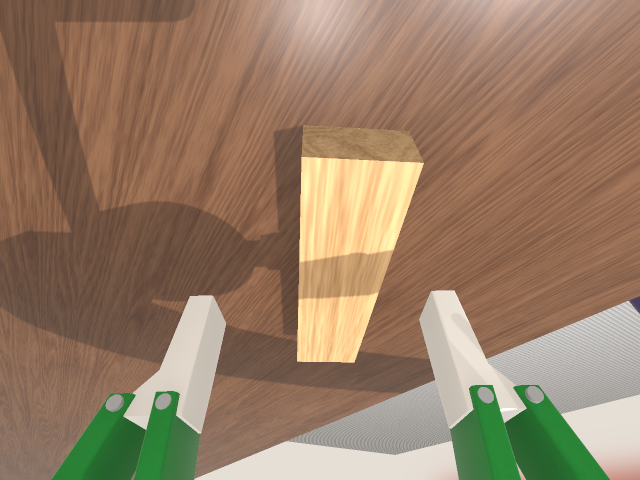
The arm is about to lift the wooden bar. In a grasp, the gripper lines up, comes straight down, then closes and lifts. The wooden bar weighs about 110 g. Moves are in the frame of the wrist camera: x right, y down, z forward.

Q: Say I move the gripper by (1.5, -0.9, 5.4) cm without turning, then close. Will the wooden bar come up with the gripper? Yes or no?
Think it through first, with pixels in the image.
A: Open fingertips: (273, 275) and (418, 272)
Their height above the table: 0.6 cm
Way in: clear.
The fingers overlap it by 1.8 cm from their tips.
Width at the pads: 4.4 cm
Once gripped, the pads press on it head-on.
Weight: about 110 g
Center of mass: (336, 280), 0.3 cm horizontally from the middle of where it's gripped
The pads can hold that.
Answer: Yes

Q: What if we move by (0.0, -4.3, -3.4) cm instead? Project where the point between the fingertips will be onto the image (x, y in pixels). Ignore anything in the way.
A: (323, 199)

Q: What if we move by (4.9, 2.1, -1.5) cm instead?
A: (450, 373)
